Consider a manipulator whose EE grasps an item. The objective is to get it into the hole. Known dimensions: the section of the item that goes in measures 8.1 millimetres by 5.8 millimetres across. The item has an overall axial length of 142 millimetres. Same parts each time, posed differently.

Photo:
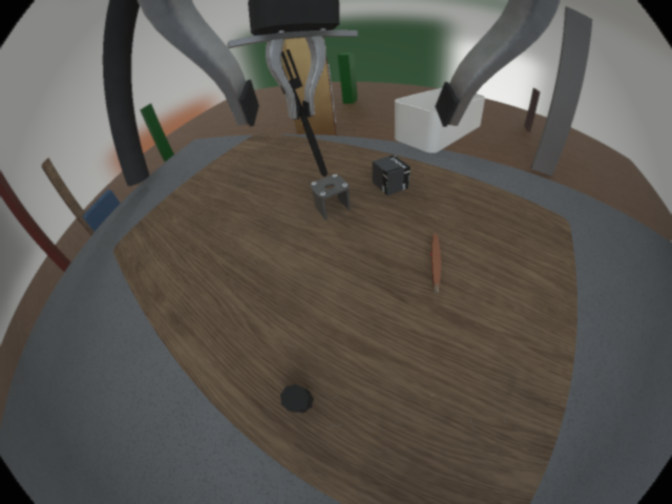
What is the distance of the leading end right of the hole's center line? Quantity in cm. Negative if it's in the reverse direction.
-0.28

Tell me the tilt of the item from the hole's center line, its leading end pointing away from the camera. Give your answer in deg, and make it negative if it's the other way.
4
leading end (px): (325, 175)
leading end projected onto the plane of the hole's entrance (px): (326, 183)

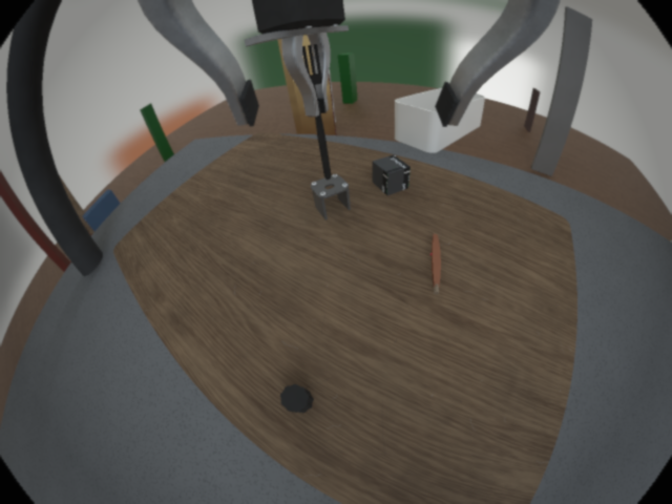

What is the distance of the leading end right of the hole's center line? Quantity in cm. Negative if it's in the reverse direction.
0.01

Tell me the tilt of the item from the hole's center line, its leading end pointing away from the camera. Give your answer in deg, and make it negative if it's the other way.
0
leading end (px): (328, 178)
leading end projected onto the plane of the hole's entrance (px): (329, 186)

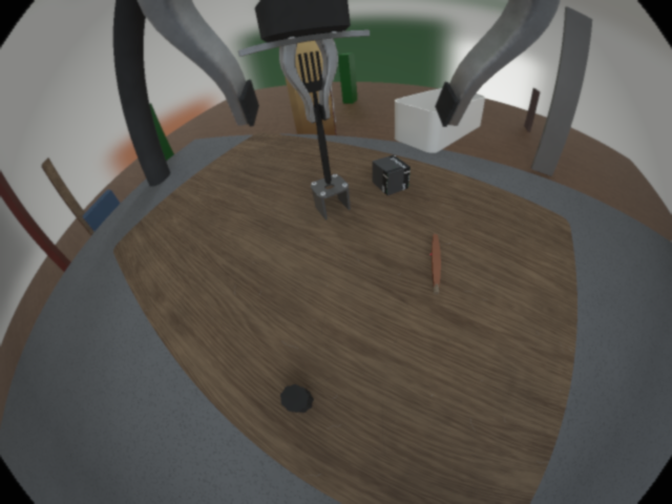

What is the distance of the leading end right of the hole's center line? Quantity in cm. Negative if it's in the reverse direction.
-0.03

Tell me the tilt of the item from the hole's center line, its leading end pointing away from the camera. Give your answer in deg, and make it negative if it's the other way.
0
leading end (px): (328, 183)
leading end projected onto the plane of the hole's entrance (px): (329, 186)

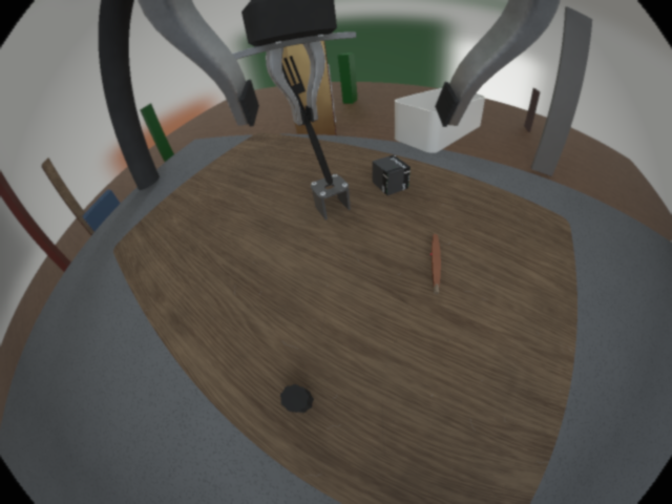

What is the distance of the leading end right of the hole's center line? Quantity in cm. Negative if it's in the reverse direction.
0.18

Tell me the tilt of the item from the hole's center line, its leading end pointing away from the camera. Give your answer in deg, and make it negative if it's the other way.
-4
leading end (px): (330, 183)
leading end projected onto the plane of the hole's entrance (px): (331, 186)

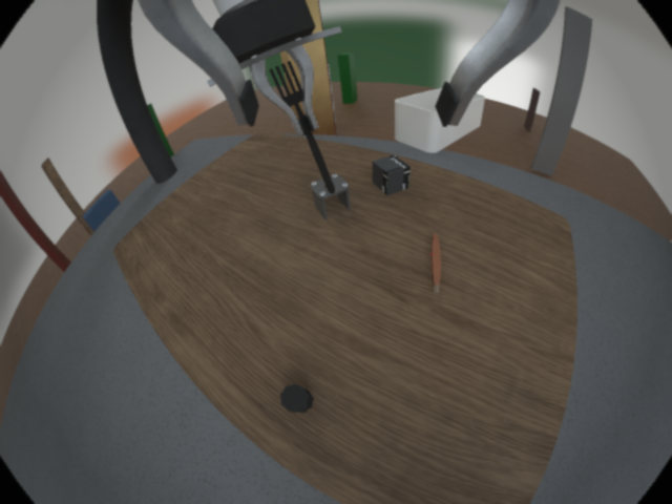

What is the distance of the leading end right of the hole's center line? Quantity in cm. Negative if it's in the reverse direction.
0.25

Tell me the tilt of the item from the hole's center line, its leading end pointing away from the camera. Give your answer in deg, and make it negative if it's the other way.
0
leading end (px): (332, 192)
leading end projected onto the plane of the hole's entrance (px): (332, 192)

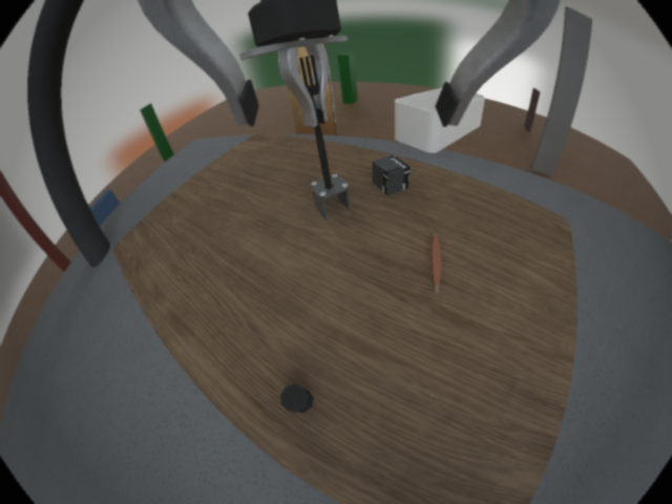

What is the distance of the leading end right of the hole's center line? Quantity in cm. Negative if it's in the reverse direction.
-0.07

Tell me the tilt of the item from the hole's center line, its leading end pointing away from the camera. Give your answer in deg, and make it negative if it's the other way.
-3
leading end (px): (329, 188)
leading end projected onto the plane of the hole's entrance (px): (329, 189)

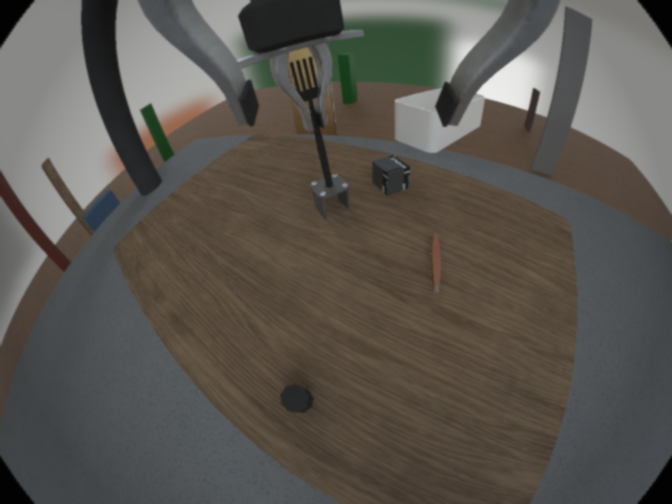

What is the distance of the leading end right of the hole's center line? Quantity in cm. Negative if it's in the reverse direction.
0.05

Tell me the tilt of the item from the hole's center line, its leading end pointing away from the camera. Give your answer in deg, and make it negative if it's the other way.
6
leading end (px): (329, 186)
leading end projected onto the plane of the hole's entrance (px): (329, 187)

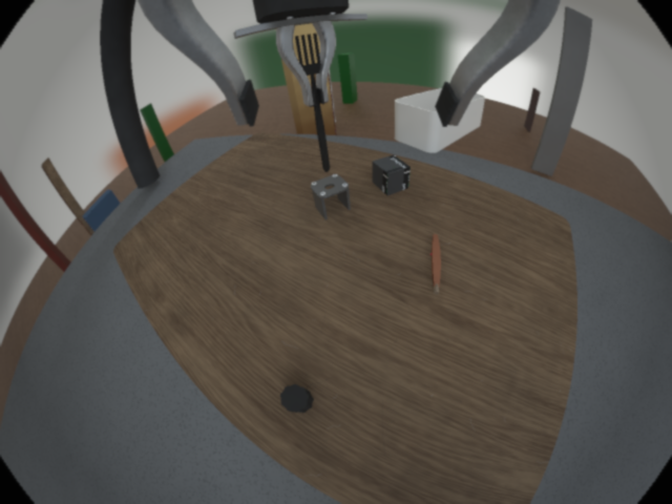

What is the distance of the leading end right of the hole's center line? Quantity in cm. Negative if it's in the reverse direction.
0.00

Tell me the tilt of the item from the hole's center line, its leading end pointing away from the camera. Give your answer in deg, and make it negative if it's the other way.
0
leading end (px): (327, 171)
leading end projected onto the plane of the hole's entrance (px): (329, 186)
